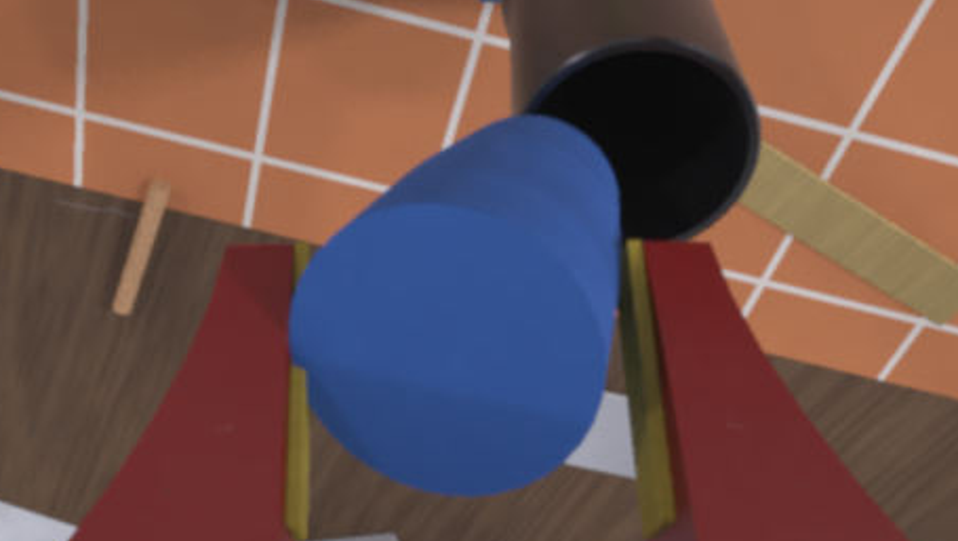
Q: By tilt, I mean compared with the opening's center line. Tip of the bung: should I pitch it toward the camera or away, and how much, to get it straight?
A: Toward, 15°
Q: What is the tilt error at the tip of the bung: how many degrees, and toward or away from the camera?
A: 15° away from the camera
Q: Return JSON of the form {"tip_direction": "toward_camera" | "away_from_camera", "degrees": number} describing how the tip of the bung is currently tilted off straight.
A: {"tip_direction": "away_from_camera", "degrees": 15}
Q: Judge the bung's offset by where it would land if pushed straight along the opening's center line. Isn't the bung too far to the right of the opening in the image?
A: No
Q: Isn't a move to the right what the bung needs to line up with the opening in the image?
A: Yes
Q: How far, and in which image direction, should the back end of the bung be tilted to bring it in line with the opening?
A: 9° to the right
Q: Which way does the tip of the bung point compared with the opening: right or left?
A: Right
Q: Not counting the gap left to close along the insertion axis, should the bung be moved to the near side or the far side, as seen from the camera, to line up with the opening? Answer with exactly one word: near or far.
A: near
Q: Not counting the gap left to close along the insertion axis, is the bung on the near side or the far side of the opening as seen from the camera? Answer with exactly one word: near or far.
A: far
